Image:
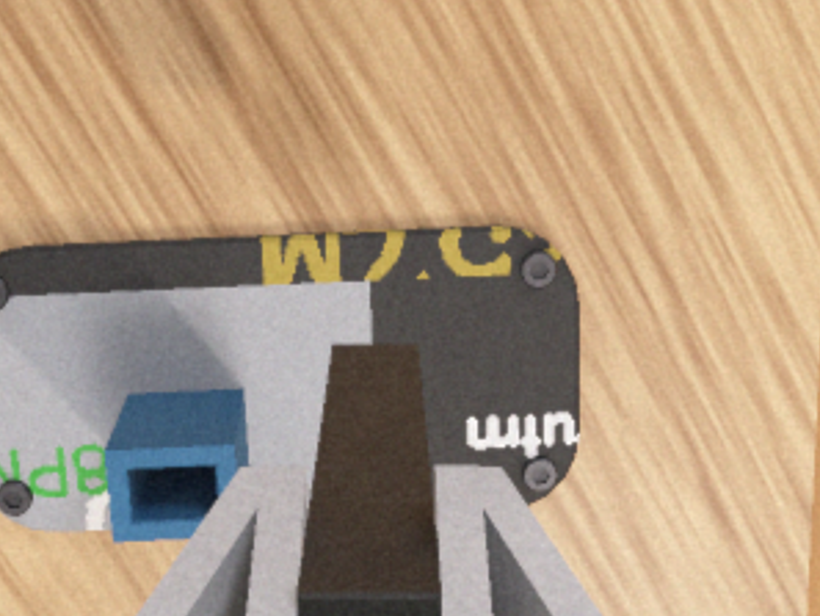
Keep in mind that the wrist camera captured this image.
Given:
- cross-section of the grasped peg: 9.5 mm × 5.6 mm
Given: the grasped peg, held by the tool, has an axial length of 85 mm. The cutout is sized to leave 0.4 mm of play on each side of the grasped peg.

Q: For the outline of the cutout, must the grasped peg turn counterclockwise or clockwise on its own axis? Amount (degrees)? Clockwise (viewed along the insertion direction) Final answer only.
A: counterclockwise, 2 degrees
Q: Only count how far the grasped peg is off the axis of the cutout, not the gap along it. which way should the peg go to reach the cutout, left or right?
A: left
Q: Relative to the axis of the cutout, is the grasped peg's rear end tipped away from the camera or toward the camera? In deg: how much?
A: toward, 1 degree
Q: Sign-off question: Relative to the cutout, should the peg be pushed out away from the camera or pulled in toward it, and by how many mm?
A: Out away from the camera, 19.5 mm
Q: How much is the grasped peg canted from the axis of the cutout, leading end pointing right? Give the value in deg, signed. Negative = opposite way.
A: 2
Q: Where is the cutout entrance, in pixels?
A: (173, 494)
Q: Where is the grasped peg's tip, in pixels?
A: (375, 368)
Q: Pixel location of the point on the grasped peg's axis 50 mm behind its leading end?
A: (372, 489)
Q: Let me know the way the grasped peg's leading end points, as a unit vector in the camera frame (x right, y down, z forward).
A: [0.00, -0.32, 0.95]
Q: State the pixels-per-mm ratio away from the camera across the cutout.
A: 8.1
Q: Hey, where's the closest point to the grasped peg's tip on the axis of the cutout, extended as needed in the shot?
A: (167, 514)
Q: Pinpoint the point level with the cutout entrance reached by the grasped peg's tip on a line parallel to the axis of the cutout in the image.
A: (373, 353)
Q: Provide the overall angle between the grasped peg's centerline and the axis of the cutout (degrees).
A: 2 degrees
